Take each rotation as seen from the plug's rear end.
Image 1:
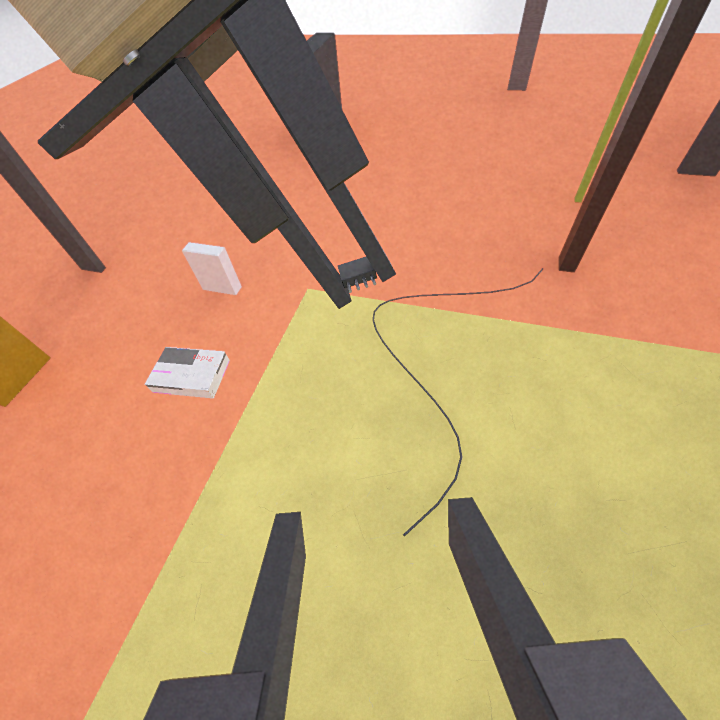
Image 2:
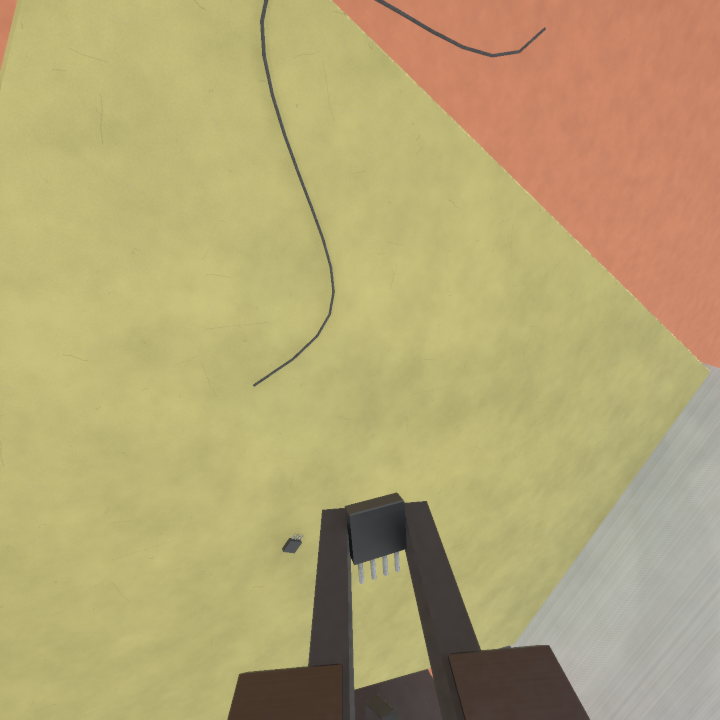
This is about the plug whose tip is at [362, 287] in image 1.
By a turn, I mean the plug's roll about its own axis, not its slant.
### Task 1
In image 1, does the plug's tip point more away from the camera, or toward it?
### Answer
toward

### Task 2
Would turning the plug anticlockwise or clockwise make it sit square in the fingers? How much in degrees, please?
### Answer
clockwise, 16°
